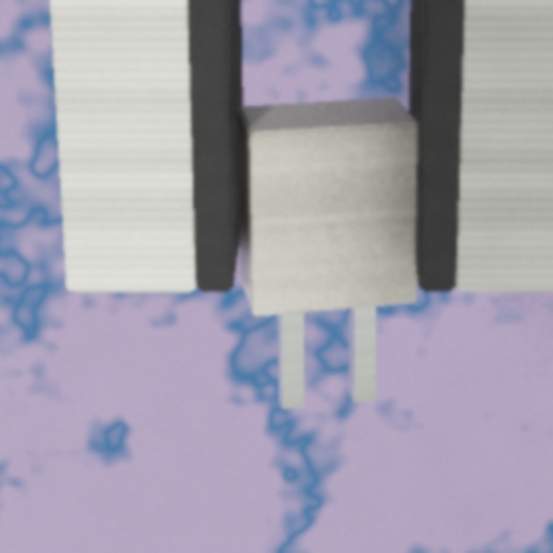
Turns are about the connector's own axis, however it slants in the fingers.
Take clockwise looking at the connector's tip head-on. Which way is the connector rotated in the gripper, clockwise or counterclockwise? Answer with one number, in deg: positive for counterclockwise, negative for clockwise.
-11
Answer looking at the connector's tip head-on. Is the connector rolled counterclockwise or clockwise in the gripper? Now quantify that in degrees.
clockwise, 11°
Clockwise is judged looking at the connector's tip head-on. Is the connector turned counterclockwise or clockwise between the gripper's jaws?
clockwise
